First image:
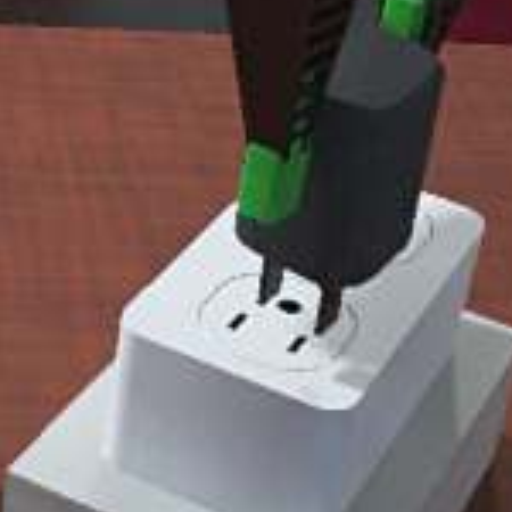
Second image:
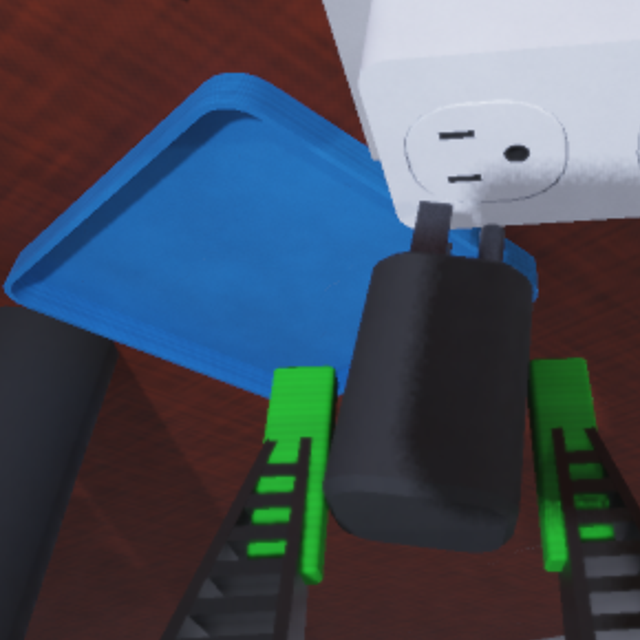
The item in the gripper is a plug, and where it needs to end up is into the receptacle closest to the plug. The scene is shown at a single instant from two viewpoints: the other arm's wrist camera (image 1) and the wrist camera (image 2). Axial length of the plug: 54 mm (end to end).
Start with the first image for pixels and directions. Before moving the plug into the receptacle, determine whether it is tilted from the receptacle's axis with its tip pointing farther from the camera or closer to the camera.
farther
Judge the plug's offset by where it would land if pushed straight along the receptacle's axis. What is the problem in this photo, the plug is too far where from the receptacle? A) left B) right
B
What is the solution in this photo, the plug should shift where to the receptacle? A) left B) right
A
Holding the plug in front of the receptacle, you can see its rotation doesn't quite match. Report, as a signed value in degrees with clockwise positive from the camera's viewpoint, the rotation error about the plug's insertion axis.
+8 degrees
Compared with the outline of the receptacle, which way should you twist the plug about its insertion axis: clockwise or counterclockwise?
Twist it counterclockwise.
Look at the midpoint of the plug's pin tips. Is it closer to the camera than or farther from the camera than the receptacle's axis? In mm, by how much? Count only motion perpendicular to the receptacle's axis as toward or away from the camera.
closer, 7.5 mm
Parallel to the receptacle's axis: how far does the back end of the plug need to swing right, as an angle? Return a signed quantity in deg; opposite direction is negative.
1
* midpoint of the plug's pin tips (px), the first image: [311, 300]
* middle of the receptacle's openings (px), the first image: [277, 320]
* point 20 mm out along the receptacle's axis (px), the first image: [294, 234]
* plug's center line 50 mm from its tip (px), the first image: [349, 77]
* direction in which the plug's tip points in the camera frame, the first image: [-0.08, 0.79, 0.61]
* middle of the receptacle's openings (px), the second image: [486, 155]
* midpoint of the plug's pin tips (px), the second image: [463, 226]
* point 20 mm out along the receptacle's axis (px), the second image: [487, 239]
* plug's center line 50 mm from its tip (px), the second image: [423, 497]
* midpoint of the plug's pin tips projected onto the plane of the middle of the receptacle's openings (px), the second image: [463, 182]
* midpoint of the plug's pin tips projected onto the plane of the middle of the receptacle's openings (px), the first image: [301, 347]
